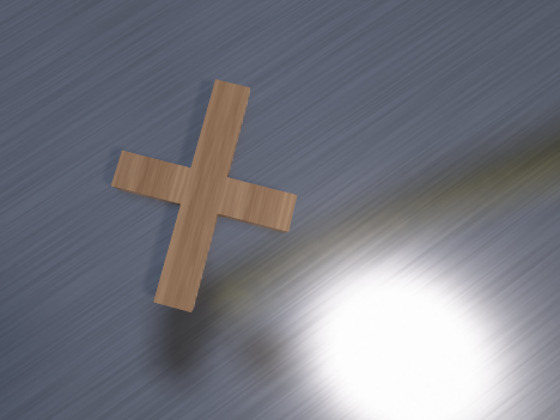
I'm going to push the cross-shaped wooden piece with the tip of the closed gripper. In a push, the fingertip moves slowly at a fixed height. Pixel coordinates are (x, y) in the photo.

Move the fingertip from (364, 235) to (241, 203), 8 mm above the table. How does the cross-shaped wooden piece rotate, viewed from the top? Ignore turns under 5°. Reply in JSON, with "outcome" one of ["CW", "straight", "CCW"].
{"outcome": "straight"}
